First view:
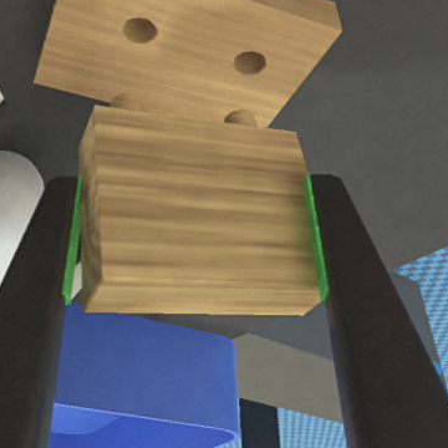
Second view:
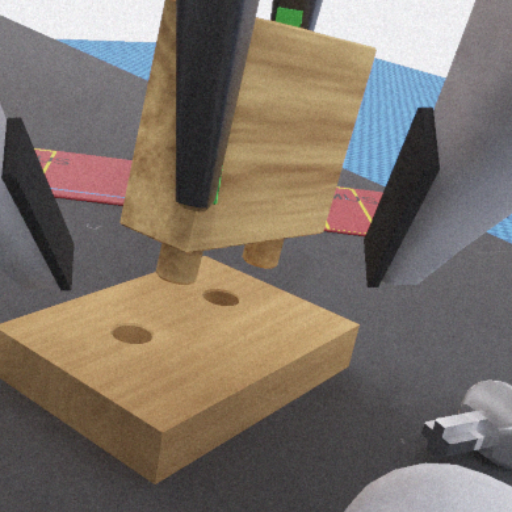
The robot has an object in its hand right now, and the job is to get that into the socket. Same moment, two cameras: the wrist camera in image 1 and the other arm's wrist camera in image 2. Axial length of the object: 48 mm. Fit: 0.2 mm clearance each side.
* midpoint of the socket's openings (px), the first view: (195, 48)
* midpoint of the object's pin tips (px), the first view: (184, 110)
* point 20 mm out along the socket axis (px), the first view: (197, 108)
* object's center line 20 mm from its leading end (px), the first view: (195, 179)
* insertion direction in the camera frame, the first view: [0.01, -0.76, 0.65]
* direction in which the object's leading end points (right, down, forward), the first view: [-0.12, -0.79, 0.61]
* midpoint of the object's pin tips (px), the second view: (220, 270)
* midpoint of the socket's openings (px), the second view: (179, 314)
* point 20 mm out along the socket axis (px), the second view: (192, 227)
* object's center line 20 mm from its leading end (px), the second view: (244, 173)
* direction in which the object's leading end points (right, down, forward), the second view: [-0.21, 0.91, 0.35]
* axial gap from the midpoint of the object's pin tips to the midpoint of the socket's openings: 13.6 mm
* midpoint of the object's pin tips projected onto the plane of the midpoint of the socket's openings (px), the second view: (210, 329)
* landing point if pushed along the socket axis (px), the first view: (184, 71)
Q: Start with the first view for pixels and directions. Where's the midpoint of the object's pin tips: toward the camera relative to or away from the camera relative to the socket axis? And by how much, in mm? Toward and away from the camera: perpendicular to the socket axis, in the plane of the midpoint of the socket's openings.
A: 7.8 mm away
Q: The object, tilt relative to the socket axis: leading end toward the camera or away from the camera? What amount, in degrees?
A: 3° toward
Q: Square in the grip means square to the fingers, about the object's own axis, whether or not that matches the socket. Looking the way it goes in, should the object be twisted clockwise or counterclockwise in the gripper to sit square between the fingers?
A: It should be twisted counterclockwise in the gripper.
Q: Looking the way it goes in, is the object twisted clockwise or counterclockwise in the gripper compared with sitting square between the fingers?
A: It's twisted clockwise in the gripper.
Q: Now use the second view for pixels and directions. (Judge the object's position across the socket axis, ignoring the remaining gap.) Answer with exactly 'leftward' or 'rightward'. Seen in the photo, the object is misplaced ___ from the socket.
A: rightward
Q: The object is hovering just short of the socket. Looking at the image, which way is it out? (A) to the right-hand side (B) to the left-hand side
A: A
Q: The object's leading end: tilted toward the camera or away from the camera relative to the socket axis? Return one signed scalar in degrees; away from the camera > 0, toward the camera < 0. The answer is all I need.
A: -6
